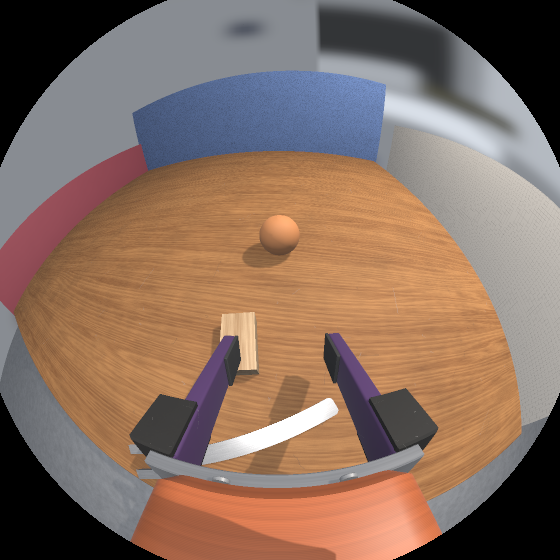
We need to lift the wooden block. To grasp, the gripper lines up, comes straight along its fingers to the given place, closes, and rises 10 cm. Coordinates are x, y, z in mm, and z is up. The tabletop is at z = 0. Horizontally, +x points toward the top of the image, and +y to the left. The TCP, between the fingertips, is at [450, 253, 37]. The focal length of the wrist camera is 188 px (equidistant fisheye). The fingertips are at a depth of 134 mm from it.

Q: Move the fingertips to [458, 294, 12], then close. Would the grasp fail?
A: No.

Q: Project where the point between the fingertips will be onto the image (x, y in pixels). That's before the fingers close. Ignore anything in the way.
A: [236, 348]

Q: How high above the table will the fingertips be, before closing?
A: 12 mm

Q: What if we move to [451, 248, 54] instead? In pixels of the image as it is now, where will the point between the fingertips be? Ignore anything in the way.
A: [289, 338]

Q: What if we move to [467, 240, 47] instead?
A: [298, 321]
